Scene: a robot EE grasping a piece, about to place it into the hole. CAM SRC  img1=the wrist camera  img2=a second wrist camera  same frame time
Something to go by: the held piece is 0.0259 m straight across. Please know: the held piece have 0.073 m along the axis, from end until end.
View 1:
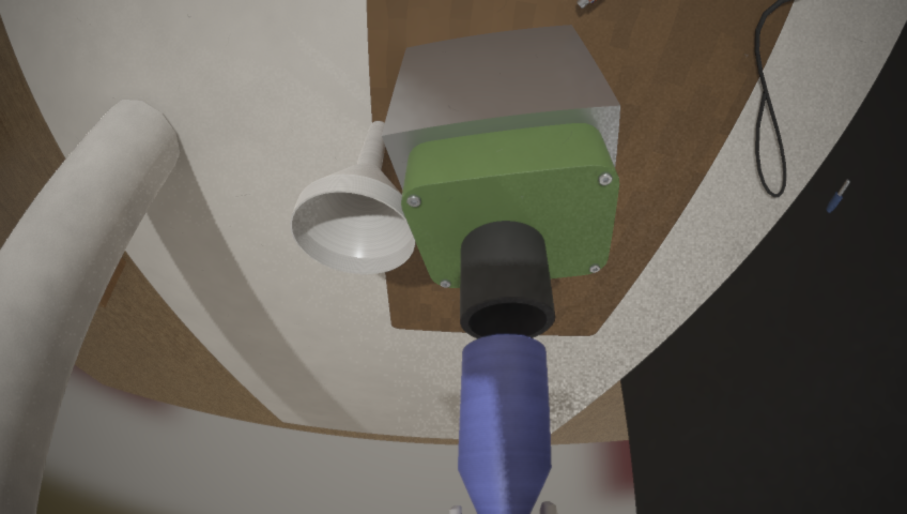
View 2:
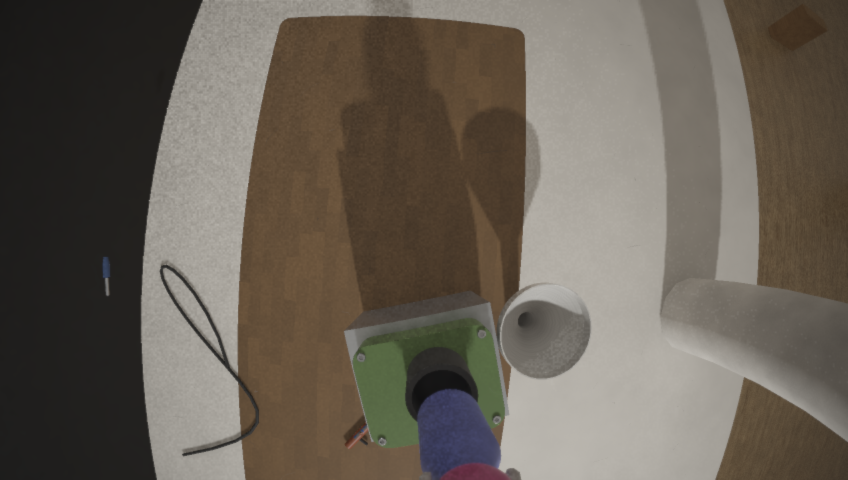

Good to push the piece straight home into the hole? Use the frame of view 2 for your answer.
Not yet. Move the piece 1.4 mm left and 4.6 mm to the near side. Then guide it straight in.

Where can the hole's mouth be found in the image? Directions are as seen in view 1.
(507, 322)

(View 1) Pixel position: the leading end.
(504, 351)

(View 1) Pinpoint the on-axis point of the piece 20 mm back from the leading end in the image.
(504, 414)

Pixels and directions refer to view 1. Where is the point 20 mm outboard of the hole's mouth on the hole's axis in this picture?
(510, 379)

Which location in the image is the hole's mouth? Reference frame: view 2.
(441, 398)

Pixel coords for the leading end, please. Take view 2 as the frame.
(449, 418)

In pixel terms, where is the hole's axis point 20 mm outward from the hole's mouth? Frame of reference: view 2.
(445, 416)

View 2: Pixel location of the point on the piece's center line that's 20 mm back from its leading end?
(455, 438)

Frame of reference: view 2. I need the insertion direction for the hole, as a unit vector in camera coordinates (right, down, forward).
[-0.02, 0.05, 1.00]

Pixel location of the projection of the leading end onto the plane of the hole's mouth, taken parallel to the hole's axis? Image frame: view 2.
(446, 406)

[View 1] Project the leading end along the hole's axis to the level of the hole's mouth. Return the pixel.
(502, 316)

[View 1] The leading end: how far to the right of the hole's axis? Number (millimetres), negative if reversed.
-1.7

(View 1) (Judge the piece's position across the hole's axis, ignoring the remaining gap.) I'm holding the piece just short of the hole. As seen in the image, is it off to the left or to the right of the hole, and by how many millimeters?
To the left, 1.7 mm
